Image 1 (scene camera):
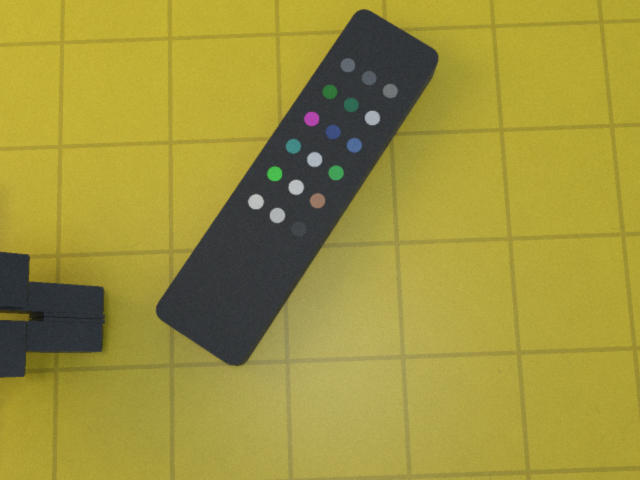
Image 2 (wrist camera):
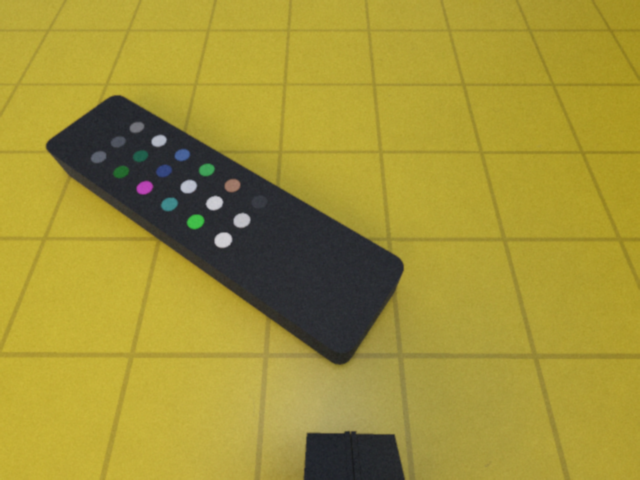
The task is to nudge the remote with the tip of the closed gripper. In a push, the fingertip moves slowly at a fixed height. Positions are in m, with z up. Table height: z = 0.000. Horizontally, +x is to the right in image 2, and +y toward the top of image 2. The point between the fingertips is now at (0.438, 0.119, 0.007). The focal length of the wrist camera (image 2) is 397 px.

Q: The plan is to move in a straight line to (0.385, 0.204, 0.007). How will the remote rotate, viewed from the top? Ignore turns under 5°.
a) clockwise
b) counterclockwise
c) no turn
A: b

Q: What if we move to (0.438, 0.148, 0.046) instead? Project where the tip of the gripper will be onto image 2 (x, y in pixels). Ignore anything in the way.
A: (354, 330)
